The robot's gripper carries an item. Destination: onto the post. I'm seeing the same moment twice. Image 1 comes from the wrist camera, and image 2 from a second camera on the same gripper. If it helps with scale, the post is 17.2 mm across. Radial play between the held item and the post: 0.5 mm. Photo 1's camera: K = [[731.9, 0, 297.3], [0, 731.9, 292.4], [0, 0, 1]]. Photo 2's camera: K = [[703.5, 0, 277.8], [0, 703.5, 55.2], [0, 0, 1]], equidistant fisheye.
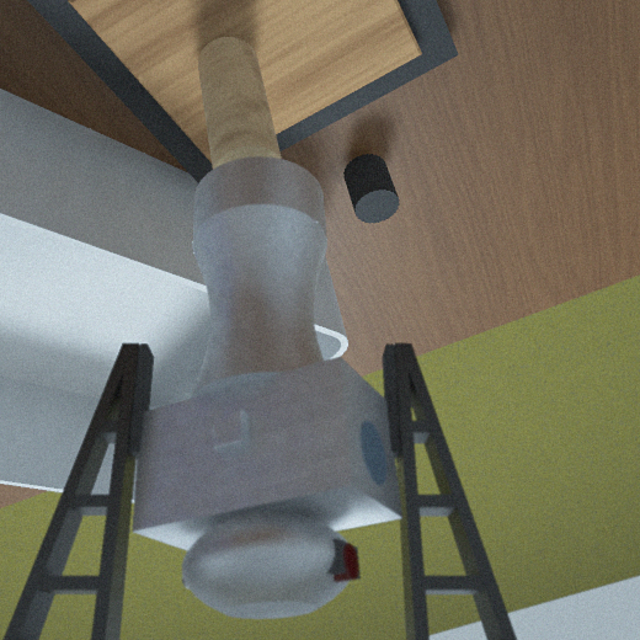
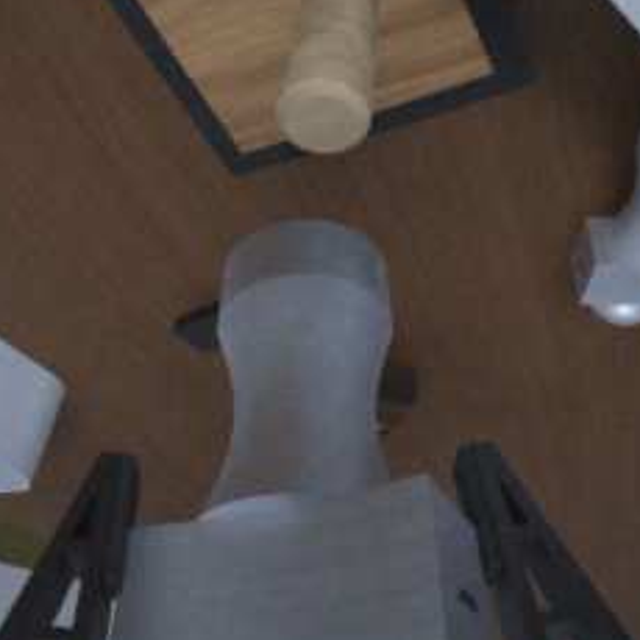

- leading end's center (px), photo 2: [305, 278]
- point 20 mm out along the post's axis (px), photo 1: [261, 237]
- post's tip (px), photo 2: [321, 124]
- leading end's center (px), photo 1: [259, 200]
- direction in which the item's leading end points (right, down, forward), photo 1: [-0.05, -0.84, 0.54]
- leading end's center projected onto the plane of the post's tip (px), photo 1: [245, 131]
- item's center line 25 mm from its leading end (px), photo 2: [304, 402]
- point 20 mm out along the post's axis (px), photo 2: [308, 205]
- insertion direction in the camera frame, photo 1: [-0.17, -0.76, 0.62]
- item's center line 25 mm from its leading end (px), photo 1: [261, 301]

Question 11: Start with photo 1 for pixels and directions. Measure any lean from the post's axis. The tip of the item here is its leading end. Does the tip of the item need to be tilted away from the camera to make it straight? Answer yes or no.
yes

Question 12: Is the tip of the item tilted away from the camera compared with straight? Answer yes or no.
no
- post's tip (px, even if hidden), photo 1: [249, 178]
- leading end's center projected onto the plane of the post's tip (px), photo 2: [319, 182]

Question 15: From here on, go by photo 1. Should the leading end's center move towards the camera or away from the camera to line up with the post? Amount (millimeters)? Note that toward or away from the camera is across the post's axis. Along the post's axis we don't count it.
14 mm away

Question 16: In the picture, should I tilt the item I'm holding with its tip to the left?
Yes

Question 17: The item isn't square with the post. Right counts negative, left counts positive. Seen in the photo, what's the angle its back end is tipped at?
7°
